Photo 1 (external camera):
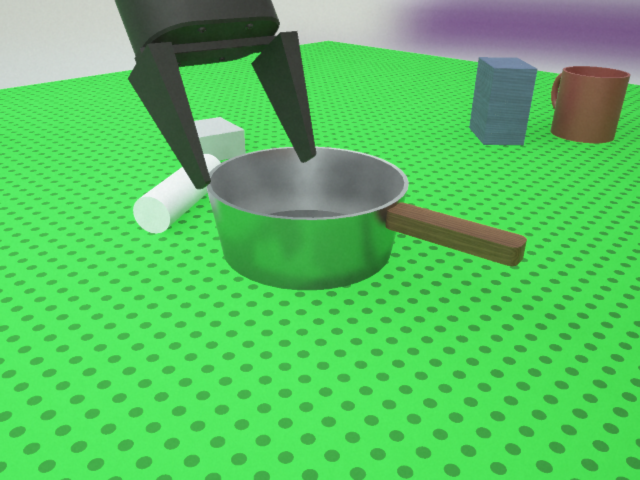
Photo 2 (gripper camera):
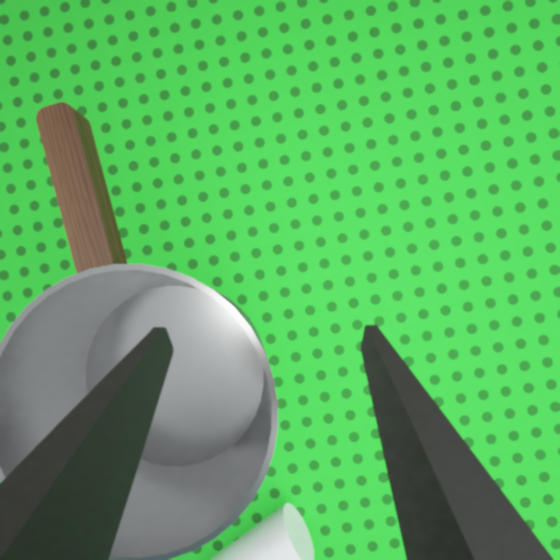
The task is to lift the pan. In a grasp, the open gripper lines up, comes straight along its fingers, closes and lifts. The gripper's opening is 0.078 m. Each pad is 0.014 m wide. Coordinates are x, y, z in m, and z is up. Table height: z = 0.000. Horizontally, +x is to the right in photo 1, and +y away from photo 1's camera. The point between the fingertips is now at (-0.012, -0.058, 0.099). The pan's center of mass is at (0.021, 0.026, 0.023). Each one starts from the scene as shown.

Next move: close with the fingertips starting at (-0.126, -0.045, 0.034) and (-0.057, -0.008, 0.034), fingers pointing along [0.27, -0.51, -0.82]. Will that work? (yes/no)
no

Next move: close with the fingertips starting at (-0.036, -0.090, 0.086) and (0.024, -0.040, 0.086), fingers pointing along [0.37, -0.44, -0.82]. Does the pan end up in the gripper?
No.

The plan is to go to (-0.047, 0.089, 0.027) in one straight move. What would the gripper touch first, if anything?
The pan

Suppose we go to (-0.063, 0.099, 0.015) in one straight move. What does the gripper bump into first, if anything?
The pan
